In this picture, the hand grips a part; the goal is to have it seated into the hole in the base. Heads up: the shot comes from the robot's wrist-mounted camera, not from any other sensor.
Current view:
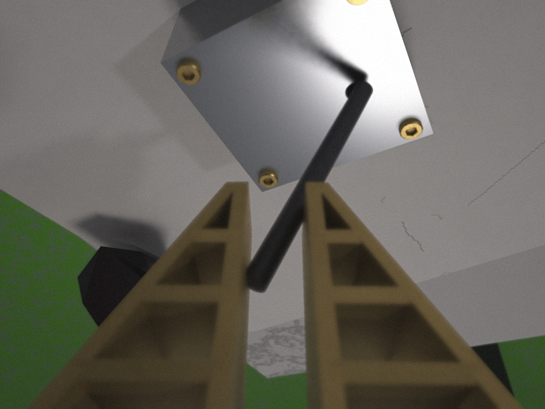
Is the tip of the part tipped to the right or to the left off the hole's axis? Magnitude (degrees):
right, 22 deg
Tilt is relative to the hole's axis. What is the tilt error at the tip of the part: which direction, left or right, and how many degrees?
Right, 22°
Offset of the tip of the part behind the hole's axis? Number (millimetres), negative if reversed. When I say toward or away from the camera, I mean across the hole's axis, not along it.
-2
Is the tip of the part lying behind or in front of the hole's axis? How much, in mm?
in front, 2 mm
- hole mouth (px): [356, 91]
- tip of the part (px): [364, 89]
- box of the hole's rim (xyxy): [345, 82, 366, 100]
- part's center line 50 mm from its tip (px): [288, 221]
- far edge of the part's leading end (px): [365, 97]
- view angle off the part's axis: 36 deg
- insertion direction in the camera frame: [0.03, -0.75, 0.67]
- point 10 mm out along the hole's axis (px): [359, 113]
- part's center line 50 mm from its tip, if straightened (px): [391, 239]
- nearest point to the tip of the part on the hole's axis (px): [357, 97]
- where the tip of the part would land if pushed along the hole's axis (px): [363, 83]
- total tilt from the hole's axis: 23 deg
